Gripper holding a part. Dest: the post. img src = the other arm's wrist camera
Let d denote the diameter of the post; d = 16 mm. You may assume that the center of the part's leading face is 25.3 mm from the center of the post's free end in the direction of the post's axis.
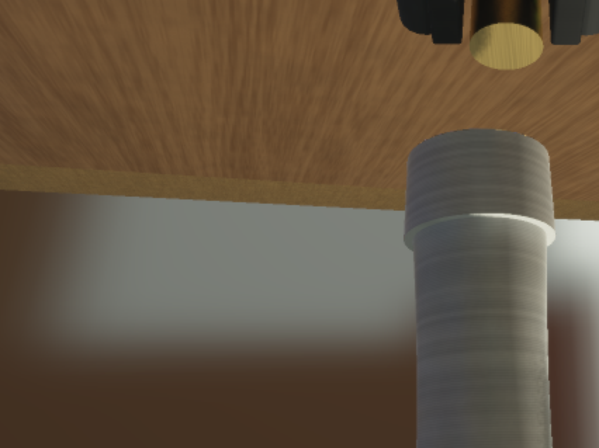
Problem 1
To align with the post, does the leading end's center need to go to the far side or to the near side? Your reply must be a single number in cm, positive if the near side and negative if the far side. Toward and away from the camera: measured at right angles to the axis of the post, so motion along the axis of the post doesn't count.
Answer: 0.37
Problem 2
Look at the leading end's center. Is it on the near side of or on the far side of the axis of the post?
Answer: far side
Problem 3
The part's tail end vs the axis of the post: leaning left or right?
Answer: right
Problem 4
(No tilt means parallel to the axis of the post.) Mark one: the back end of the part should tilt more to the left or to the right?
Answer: left
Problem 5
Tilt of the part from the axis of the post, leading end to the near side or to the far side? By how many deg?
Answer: 5.1° to the near side
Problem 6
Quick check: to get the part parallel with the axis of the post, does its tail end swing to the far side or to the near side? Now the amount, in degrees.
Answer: 5.1° to the near side
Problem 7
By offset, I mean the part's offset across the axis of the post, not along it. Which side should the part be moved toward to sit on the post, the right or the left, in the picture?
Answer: right
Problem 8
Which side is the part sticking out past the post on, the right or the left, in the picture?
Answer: left
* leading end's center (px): (478,159)
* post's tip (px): (506,47)
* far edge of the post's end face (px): (505,69)
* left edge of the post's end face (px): (469,46)
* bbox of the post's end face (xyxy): [469, 23, 543, 69]
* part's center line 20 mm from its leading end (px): (480,265)
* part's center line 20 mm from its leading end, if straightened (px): (474,261)
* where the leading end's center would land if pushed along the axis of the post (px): (482,57)
